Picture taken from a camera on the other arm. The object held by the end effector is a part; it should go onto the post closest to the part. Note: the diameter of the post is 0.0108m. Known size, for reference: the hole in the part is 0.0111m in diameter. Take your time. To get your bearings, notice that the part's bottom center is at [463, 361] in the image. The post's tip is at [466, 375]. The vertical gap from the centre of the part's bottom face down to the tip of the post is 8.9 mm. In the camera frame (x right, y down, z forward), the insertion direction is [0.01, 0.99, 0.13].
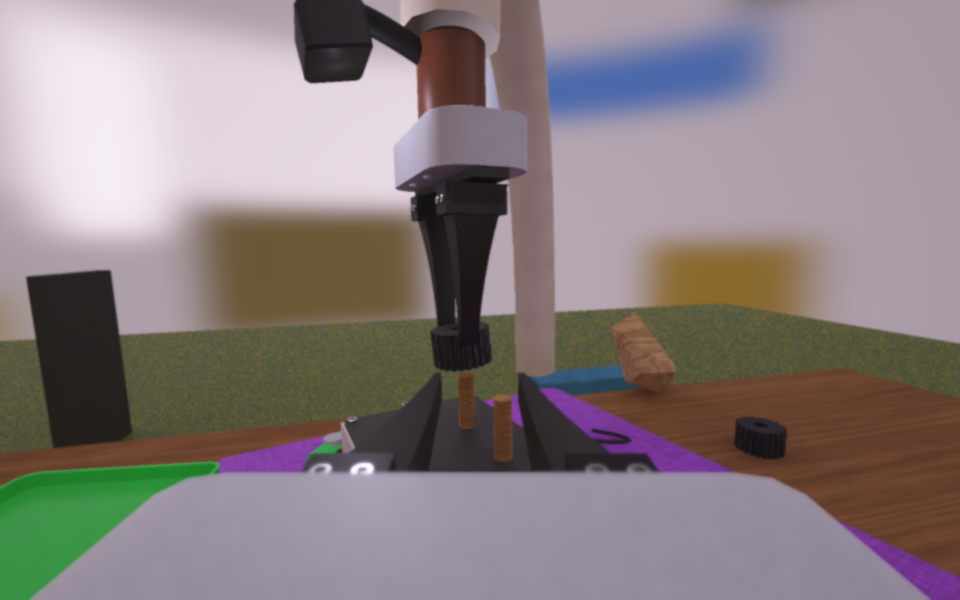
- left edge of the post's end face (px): [458, 375]
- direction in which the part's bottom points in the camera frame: [0.11, 0.98, 0.17]
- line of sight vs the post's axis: 72°
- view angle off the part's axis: 72°
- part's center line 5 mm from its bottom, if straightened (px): [463, 354]
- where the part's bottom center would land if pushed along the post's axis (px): [463, 374]
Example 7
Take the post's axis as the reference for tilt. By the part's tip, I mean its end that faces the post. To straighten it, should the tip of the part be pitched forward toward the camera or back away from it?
The tip should be pitched forward toward the camera.
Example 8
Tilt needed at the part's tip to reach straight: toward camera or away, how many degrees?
Toward, 2°
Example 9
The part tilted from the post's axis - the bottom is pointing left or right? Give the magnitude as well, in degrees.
6° right
